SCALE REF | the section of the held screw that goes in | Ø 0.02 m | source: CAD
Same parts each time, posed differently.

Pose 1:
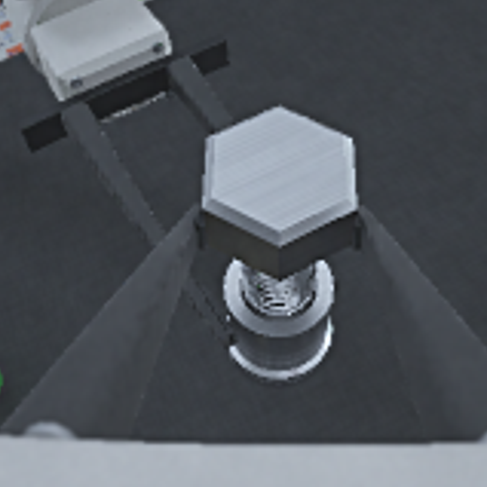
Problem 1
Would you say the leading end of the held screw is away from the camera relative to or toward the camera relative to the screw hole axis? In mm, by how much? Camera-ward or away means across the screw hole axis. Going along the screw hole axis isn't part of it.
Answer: 0 mm
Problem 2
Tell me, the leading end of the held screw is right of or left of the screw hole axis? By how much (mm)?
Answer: 0 mm
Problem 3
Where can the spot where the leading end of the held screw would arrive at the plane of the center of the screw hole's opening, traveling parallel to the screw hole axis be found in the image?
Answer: (278, 286)
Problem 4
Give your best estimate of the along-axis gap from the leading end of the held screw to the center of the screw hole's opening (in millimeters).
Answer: 2 mm

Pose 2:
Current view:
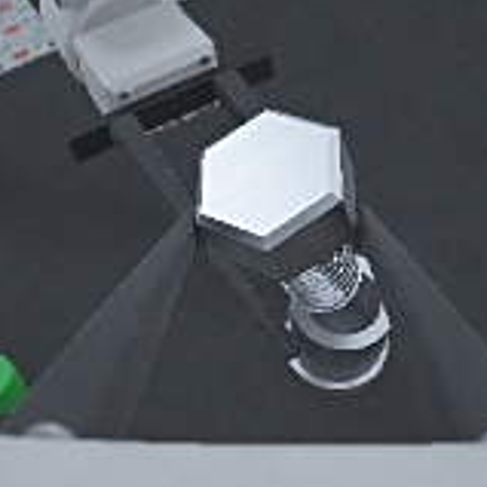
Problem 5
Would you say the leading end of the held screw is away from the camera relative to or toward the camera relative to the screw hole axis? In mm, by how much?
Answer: away, 1 mm
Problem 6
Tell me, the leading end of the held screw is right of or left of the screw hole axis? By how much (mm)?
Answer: left, 6 mm
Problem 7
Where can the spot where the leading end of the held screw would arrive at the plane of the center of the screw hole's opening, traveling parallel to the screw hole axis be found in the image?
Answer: (323, 293)
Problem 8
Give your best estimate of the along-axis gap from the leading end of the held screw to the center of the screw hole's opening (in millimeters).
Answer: 8 mm
